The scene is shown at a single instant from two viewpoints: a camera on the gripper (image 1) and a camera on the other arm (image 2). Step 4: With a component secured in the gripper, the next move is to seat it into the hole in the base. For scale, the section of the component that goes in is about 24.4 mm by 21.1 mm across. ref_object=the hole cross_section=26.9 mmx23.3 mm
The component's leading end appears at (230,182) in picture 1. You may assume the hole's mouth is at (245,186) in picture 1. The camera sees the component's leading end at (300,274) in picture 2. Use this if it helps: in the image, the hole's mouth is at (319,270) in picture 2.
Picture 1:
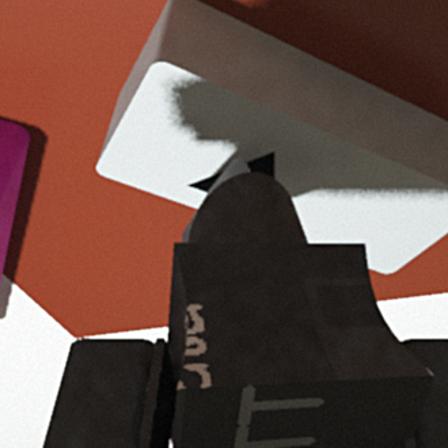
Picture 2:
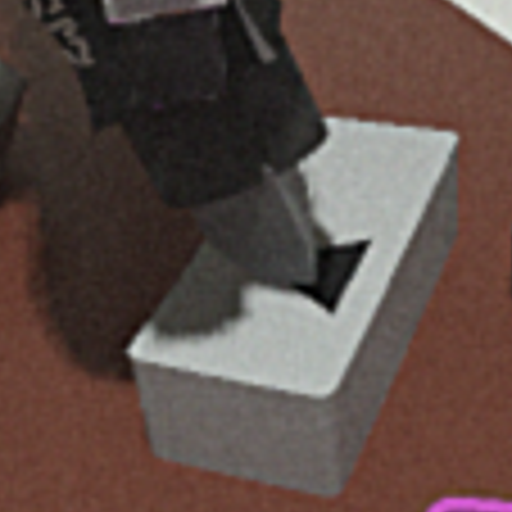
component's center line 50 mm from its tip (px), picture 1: (260,328)
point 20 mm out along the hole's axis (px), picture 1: (241,251)
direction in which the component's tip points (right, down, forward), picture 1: [-0.18, -0.42, 0.89]
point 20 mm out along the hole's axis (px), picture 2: (312,190)
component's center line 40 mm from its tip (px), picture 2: (215,108)
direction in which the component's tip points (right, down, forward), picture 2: [0.42, 0.84, 0.33]
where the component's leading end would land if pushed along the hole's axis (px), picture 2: (301,283)
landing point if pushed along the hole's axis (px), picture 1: (231,175)
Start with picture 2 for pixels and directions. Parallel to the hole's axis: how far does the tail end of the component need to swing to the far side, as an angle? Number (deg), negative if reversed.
-8.9
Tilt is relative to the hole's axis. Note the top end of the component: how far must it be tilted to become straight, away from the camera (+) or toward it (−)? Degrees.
-8.9°
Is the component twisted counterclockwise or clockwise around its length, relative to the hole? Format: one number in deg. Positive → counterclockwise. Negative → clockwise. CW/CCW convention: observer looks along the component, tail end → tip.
20.9
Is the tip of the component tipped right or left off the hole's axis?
right
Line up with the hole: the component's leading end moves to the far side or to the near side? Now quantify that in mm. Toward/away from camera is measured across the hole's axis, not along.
far side, 4.0 mm
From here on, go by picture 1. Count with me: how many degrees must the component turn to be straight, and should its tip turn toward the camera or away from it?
19.4 degrees, toward the camera.
